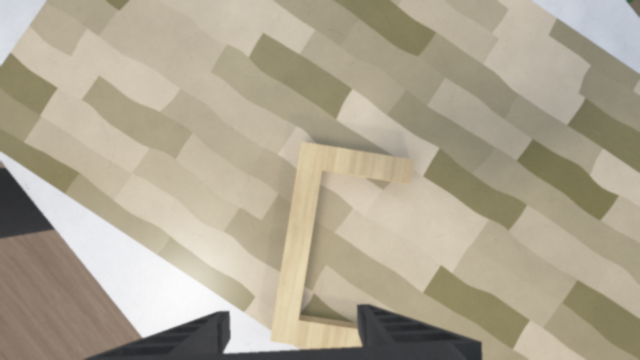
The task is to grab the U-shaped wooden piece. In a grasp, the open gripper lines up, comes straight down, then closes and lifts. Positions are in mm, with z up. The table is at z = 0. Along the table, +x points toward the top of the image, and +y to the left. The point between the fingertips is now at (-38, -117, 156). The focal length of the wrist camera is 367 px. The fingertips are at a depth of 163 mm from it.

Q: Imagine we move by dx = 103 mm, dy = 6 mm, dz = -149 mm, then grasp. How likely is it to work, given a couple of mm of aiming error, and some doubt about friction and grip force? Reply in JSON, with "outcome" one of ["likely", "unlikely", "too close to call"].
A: {"outcome": "unlikely"}
